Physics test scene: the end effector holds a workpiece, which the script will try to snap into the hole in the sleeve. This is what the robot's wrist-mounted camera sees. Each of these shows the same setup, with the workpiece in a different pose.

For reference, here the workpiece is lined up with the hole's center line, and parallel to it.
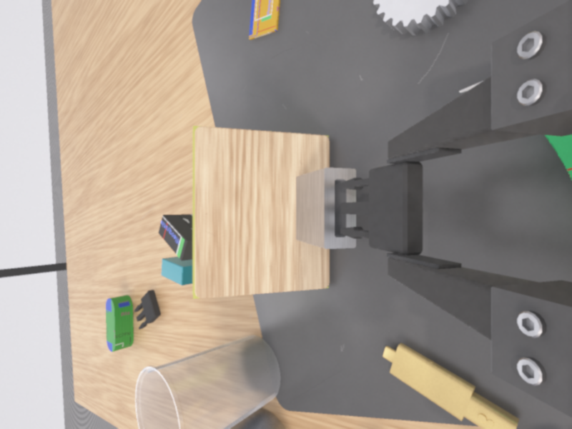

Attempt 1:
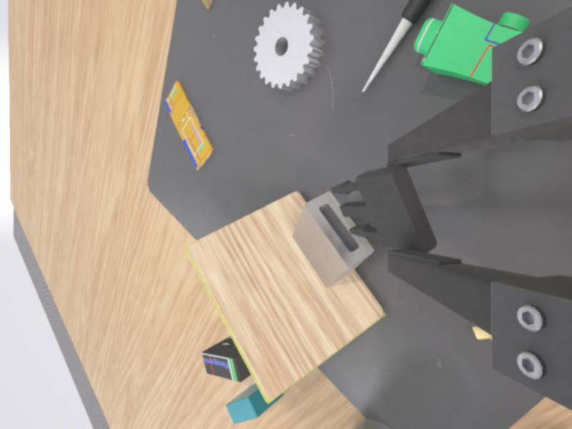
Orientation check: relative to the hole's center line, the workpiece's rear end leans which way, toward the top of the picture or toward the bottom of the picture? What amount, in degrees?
26 degrees down
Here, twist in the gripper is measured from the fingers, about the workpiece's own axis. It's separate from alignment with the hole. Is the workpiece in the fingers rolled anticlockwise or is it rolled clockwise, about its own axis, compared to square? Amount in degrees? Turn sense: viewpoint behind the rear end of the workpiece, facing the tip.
26 degrees anticlockwise
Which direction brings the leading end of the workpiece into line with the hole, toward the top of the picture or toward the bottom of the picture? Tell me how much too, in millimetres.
2.8 mm down
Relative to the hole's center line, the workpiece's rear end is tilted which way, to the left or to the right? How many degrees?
10 degrees right

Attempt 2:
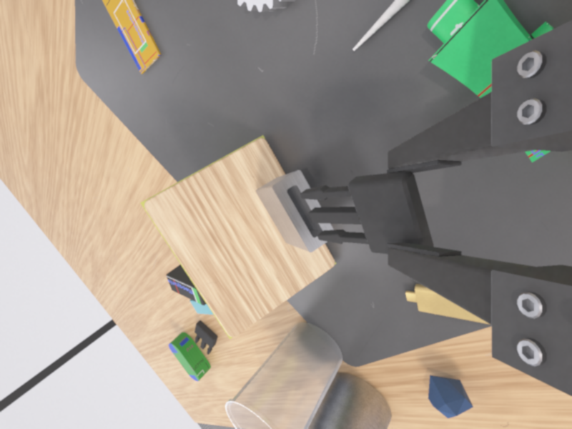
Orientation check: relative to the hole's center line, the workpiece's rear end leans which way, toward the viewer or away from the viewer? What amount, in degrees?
25 degrees away
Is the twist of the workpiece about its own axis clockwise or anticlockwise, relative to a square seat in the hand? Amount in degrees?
30 degrees anticlockwise
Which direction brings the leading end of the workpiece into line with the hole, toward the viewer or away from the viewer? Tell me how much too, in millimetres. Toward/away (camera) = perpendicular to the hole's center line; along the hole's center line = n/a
2.3 mm away
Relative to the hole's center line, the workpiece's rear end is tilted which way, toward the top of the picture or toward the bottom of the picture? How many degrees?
2 degrees up

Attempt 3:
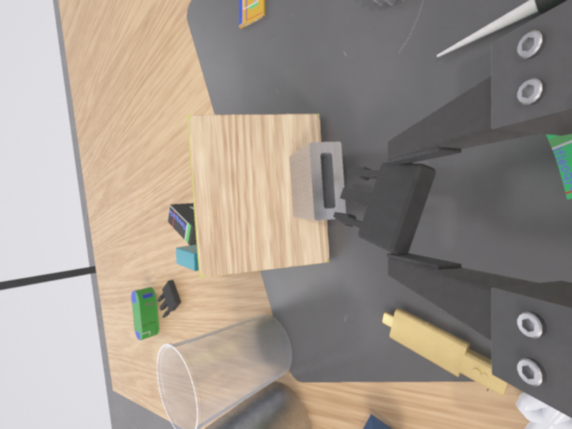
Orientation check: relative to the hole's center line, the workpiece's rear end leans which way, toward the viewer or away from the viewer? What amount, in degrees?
2 degrees away
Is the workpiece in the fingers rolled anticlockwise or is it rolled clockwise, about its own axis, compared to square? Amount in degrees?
16 degrees clockwise
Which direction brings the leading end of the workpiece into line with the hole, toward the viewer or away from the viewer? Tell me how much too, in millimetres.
2.7 mm toward
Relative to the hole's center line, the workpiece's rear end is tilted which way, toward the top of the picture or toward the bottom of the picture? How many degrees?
9 degrees down

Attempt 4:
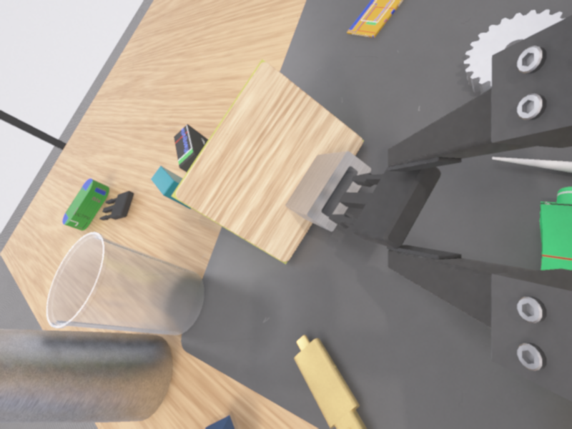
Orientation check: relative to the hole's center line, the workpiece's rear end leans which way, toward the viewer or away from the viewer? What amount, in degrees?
1 degree away
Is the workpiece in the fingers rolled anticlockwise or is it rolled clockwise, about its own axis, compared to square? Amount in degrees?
32 degrees clockwise
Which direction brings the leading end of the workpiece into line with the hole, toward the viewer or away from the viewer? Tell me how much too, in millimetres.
2.3 mm away
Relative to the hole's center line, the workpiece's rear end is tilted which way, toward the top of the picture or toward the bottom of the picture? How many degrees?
3 degrees up

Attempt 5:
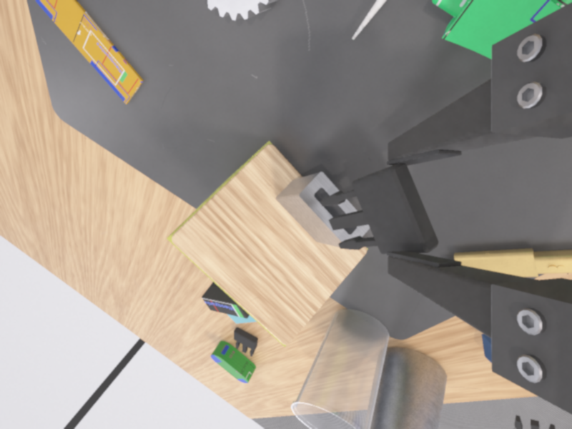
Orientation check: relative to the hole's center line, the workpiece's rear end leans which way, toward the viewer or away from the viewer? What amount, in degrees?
8 degrees away
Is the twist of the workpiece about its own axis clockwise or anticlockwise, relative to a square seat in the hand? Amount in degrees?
22 degrees anticlockwise
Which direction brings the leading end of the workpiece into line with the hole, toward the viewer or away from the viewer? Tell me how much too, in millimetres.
4.7 mm away
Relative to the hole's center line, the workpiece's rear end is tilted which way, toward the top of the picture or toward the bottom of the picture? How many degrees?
9 degrees up

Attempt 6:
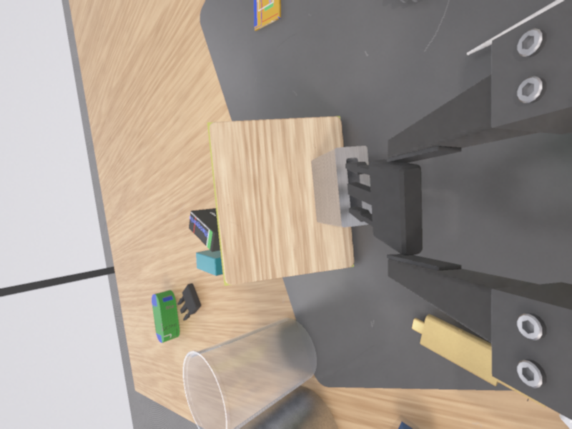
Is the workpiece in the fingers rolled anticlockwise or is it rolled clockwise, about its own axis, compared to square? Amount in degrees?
10 degrees anticlockwise
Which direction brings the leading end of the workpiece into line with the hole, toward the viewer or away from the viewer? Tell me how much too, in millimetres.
4.0 mm away
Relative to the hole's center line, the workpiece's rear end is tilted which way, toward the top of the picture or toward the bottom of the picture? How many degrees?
12 degrees down

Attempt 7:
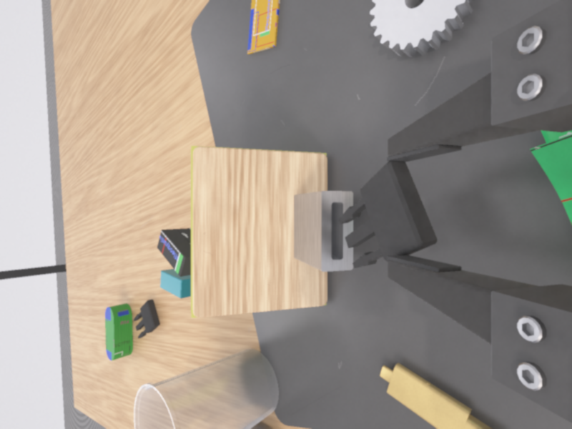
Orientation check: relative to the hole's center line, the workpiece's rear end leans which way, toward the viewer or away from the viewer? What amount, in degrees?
6 degrees toward
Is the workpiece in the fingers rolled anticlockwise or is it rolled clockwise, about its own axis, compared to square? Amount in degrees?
9 degrees anticlockwise
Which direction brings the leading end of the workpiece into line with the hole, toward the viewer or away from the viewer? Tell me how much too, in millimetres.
3.0 mm toward
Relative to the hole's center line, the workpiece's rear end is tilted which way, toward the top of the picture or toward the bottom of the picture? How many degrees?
21 degrees up
